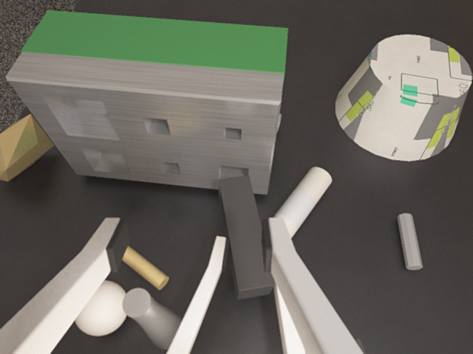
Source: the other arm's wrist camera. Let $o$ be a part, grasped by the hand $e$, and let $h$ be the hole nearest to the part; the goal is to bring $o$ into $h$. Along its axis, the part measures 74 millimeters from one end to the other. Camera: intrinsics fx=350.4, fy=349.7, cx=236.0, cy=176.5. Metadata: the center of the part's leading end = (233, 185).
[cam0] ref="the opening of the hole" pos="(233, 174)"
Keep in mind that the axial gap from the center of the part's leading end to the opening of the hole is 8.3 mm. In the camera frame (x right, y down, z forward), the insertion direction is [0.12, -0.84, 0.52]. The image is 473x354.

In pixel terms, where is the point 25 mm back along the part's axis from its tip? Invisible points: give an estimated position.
(239, 217)
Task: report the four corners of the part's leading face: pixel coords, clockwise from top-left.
(219, 179), (248, 175), (246, 190), (219, 193)
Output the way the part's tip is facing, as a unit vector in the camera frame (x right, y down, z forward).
[-0.17, -0.83, 0.52]
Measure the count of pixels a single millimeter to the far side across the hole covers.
0.7
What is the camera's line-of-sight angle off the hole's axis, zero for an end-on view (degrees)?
58°
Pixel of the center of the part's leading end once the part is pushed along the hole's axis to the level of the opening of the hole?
(234, 175)
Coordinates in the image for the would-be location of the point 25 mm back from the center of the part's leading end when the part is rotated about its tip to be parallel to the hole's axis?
(228, 217)
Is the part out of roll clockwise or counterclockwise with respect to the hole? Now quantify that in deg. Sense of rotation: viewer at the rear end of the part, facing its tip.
Clockwise, 3°
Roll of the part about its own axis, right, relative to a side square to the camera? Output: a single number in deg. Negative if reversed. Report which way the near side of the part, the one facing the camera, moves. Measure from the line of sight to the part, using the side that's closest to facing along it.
+8
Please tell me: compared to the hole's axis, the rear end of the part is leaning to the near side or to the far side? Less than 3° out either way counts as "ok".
ok
